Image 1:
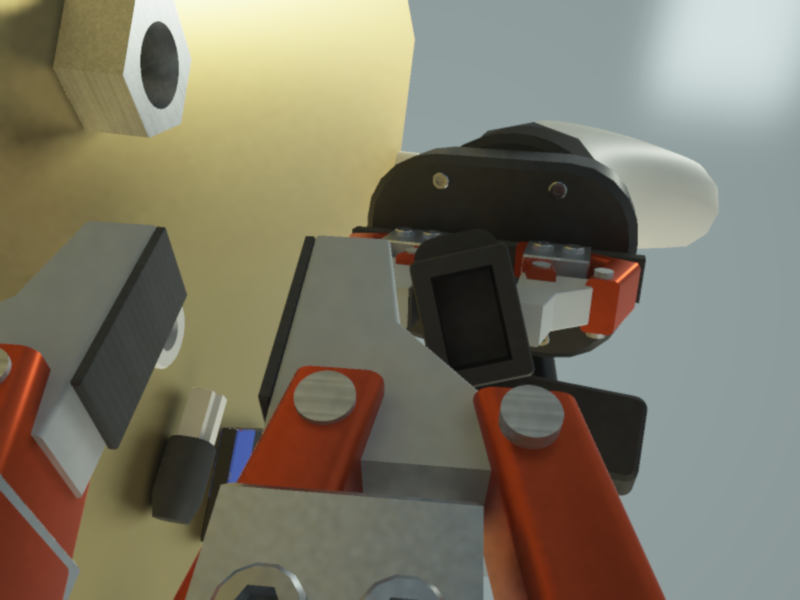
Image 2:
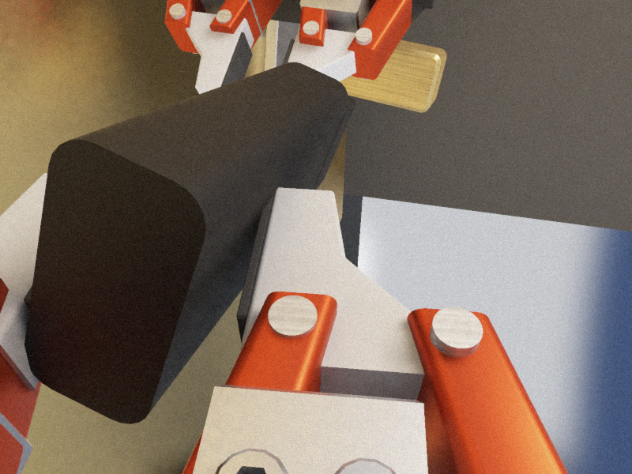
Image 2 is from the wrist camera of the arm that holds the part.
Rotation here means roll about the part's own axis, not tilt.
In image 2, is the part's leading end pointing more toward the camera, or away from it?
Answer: Away
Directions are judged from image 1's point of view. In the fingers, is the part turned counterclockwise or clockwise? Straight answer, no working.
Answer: Counterclockwise
